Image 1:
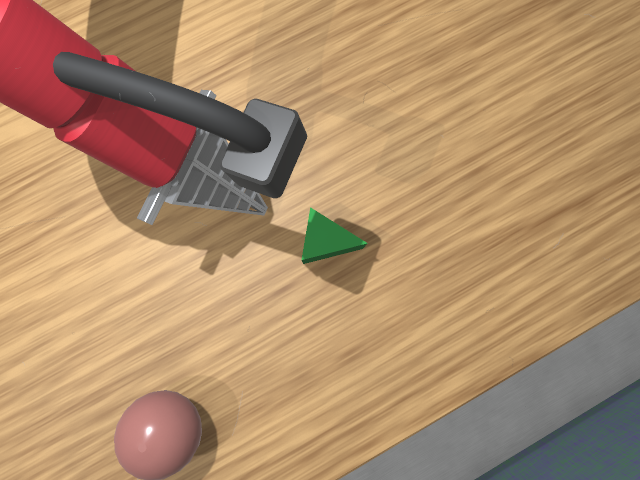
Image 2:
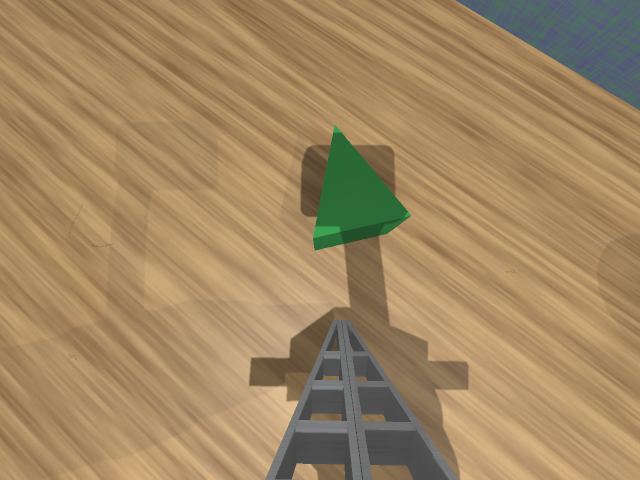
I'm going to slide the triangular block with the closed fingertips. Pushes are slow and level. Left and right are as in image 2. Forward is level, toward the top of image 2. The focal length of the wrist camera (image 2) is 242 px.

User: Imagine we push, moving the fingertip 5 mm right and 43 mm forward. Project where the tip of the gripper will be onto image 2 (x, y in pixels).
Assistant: [349, 230]

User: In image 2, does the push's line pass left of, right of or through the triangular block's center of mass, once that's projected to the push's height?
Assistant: Through it

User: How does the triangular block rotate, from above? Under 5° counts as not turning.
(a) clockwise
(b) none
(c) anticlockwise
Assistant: b

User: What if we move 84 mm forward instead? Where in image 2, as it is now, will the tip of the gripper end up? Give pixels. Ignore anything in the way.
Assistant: [338, 153]
